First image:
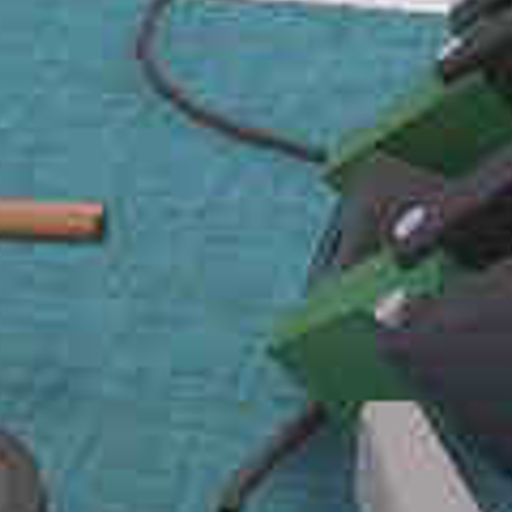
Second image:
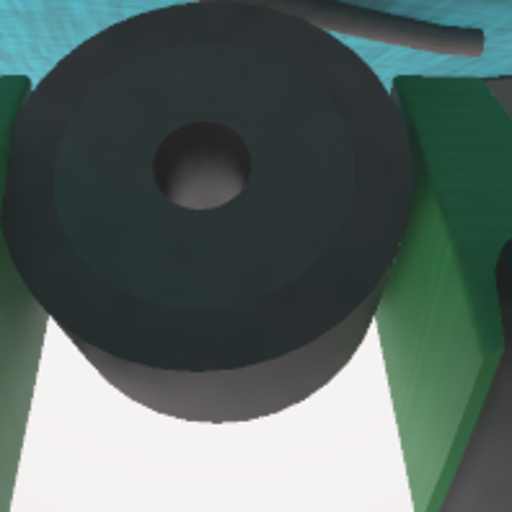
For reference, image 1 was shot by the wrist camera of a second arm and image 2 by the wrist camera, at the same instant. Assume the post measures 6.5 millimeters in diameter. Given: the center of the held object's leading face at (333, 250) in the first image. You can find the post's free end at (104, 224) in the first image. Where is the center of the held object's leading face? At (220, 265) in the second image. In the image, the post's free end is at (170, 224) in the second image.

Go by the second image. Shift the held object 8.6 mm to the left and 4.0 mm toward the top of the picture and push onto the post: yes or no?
No. Swing the held object's back end 24° toward the bottom of the picture, pivoting on its leading end. Then make that move, and guide it straight on.
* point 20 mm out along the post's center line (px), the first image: (235, 230)
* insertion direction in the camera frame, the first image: [-0.97, -0.05, 0.24]
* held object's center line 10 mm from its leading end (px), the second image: (212, 220)
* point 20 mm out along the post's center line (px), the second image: (150, 223)
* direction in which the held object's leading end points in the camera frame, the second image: [0.07, 0.47, 0.88]
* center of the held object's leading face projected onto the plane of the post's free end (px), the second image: (232, 253)
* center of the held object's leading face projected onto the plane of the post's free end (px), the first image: (85, 238)
